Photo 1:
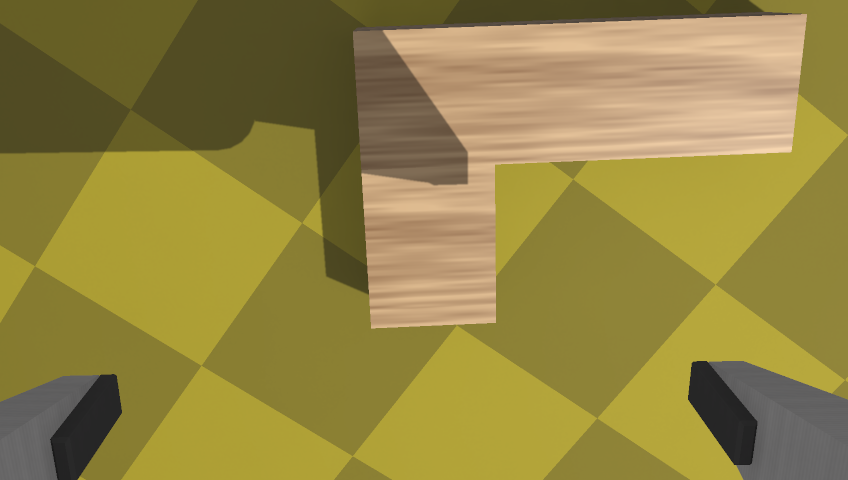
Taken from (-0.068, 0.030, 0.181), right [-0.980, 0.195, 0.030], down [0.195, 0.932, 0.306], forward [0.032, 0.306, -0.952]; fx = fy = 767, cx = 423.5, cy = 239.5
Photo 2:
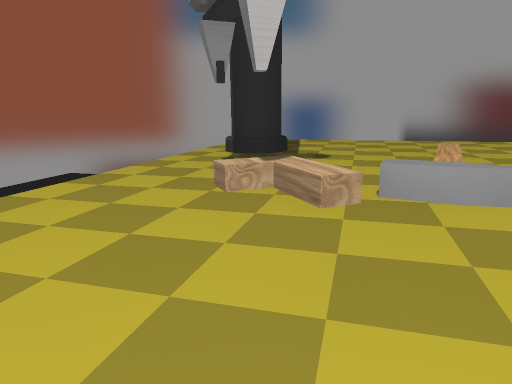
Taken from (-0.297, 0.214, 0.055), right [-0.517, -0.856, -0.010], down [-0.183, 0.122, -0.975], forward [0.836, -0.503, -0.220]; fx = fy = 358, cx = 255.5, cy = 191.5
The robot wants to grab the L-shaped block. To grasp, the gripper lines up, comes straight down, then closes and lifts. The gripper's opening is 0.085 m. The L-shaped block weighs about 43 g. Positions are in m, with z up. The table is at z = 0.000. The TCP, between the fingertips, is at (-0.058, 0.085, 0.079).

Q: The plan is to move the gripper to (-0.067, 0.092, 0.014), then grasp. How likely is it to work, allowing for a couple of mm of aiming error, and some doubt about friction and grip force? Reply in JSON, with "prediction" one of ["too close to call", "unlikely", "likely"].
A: {"prediction": "likely"}

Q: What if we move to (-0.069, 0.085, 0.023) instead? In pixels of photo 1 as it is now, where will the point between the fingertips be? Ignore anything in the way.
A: (456, 252)

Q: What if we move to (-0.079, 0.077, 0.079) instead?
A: (541, 311)
